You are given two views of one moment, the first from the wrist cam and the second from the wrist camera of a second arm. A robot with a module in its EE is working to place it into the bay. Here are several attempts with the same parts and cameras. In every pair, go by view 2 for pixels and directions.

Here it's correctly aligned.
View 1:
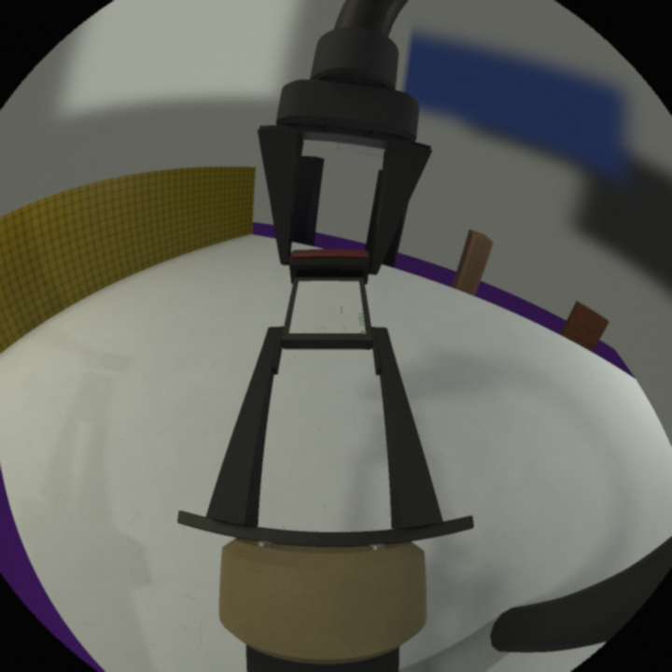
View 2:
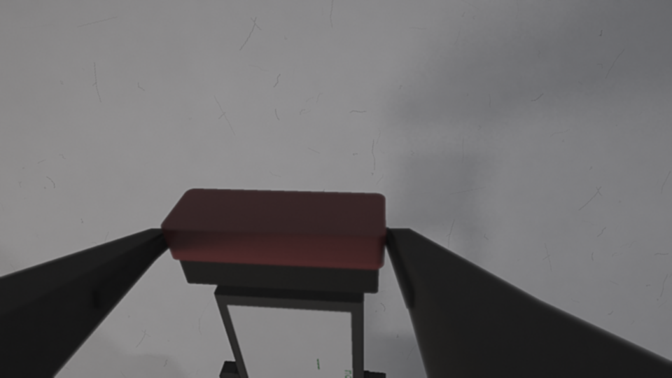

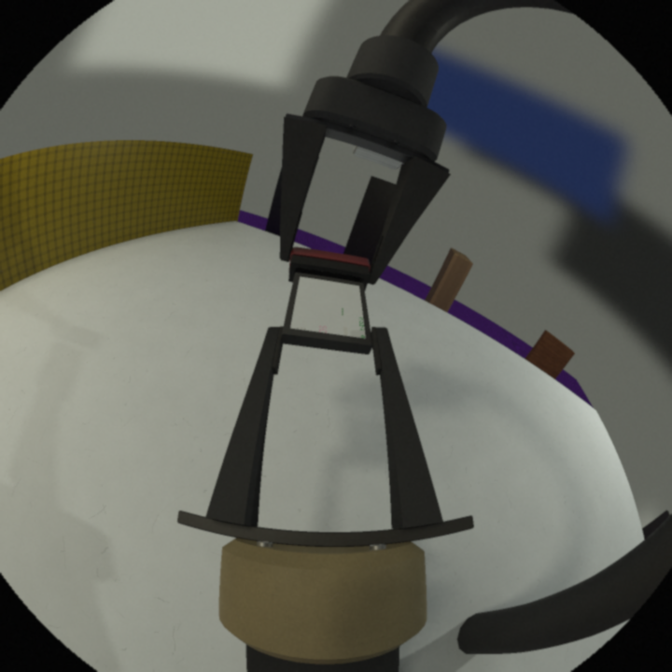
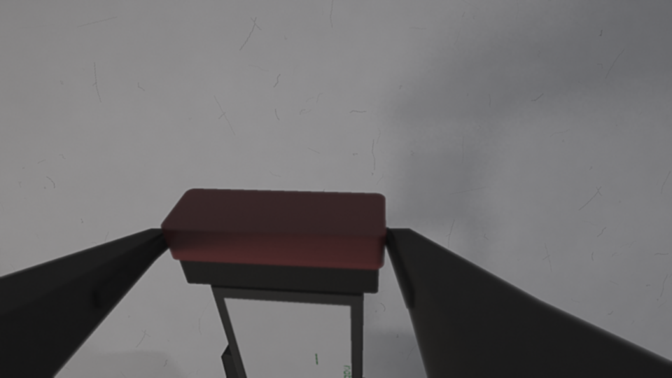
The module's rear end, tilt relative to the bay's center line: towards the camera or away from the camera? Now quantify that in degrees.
0°
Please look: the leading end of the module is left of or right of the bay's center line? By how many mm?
0 mm
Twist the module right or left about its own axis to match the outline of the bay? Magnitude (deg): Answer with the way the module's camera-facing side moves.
0°
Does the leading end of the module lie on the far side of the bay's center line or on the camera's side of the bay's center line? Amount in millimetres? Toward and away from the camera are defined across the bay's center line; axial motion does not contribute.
0 mm
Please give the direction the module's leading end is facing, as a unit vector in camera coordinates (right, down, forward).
[-0.03, -0.83, -0.56]

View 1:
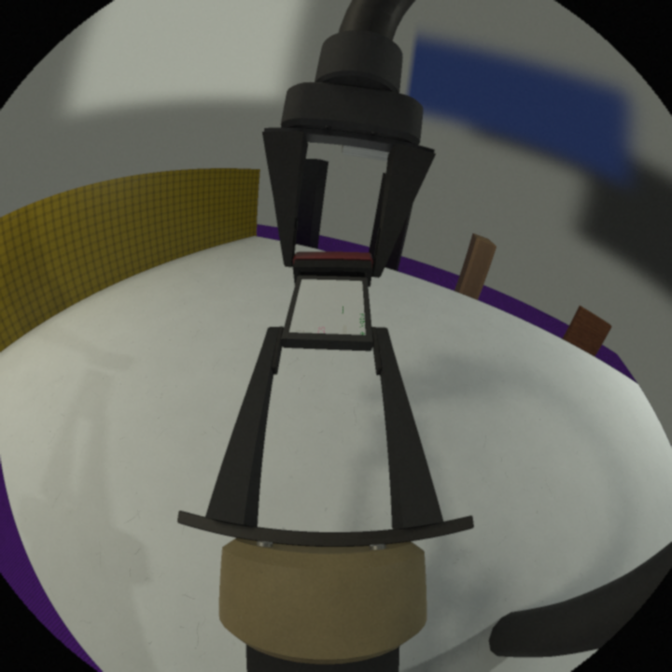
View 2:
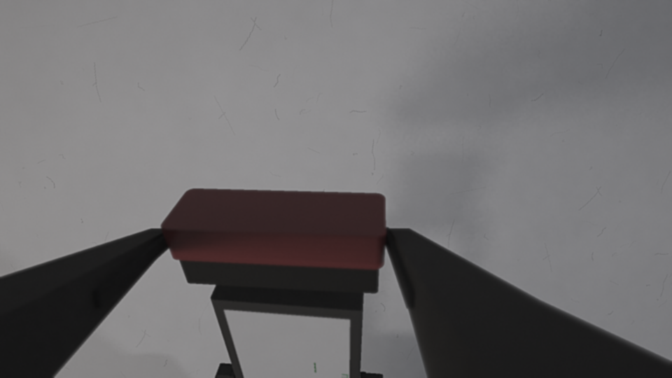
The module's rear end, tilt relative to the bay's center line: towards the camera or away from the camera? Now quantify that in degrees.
away, 2°
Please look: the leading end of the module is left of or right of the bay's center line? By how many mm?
left, 1 mm
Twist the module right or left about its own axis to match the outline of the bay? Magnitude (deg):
0°
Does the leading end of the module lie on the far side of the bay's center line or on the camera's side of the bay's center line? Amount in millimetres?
camera's side, 3 mm
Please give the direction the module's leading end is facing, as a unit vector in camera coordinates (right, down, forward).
[-0.01, -0.81, -0.59]

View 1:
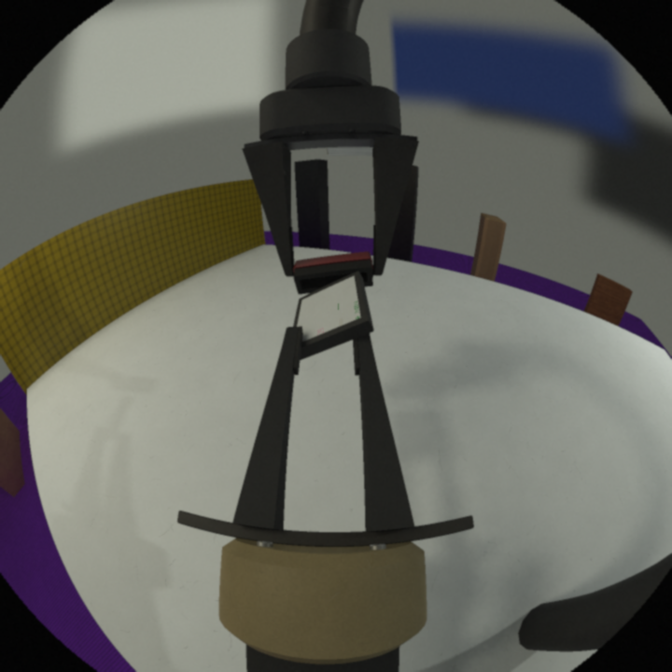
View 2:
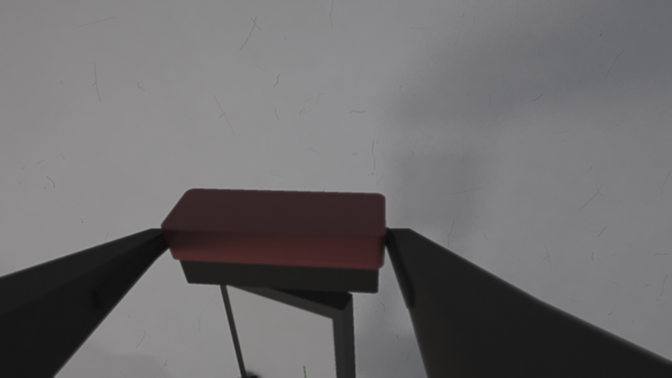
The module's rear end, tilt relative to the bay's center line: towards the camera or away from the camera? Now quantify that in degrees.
towards, 7°
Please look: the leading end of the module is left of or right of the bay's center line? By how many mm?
left, 2 mm
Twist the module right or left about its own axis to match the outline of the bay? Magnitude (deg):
right, 19°
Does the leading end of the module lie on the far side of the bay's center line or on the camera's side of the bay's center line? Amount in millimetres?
far side, 2 mm
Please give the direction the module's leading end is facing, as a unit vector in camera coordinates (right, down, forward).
[-0.05, -0.89, -0.45]
